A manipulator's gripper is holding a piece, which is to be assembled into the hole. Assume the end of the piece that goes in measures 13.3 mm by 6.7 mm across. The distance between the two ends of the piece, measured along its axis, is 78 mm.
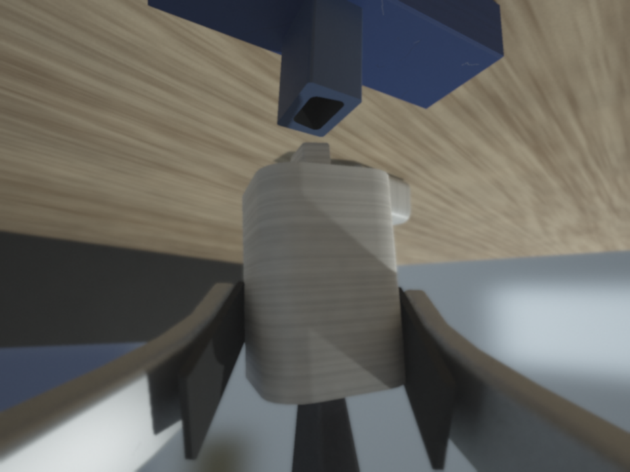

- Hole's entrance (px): (316, 113)
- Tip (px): (308, 151)
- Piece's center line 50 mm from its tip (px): (318, 356)
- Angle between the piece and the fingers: 67°
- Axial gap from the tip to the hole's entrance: 8.6 mm
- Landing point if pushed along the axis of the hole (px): (309, 121)
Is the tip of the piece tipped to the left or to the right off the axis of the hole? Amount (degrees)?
Left, 5°
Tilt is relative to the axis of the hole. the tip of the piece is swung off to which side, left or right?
left
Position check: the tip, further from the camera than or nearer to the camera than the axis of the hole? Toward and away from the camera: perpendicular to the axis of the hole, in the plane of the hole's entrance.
Further
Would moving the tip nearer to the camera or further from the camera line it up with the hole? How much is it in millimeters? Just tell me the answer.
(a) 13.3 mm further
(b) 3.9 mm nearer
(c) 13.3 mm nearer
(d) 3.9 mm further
b
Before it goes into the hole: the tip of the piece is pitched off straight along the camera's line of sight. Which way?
Toward the lens
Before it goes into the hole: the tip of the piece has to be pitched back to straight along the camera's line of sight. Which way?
Away from the lens
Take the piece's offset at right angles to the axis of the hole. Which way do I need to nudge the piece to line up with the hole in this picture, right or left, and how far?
Right, 1.7 mm
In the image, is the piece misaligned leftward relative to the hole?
Yes
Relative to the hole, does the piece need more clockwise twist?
Yes.
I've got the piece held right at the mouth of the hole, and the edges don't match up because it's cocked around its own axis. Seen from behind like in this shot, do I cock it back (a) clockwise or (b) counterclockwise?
a
